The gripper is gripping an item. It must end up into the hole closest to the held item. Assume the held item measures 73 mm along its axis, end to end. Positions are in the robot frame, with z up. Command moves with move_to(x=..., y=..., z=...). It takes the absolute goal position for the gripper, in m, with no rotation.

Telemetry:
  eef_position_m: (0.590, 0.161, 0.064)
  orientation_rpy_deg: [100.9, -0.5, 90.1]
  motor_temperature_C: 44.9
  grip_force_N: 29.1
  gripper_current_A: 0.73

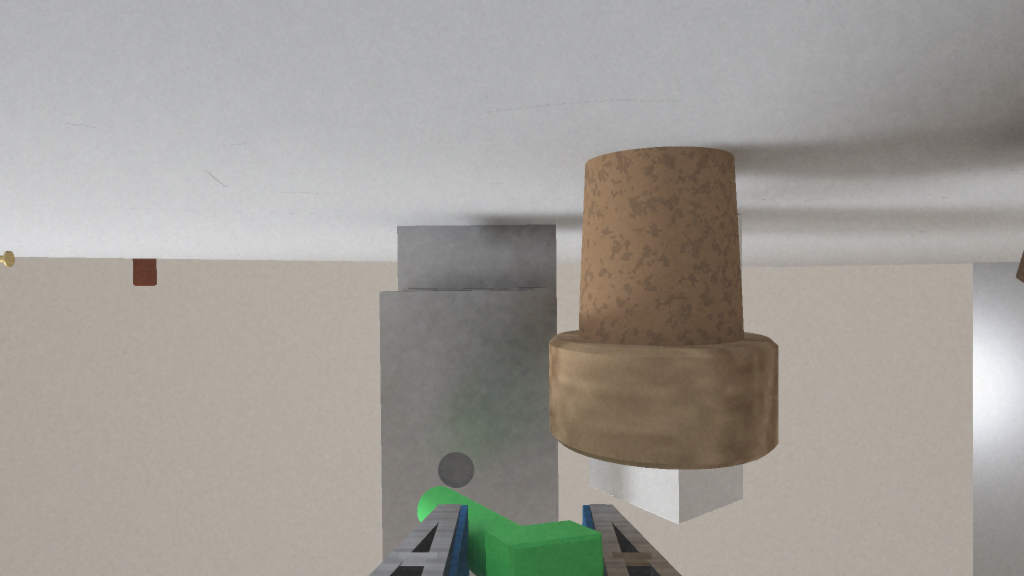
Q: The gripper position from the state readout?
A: (0.590, 0.161, 0.064)
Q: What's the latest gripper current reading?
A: 0.73 A
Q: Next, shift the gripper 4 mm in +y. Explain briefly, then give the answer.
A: Now at (0.590, 0.161, 0.064)
Move by (0.000, 0.004, 0.000)
x: 0.590 + 0.000 = 0.590
y: 0.161 + 0.004 = 0.165
z: 0.064 + 0.000 = 0.064
Answer: move_to(x=0.590, y=0.165, z=0.064)
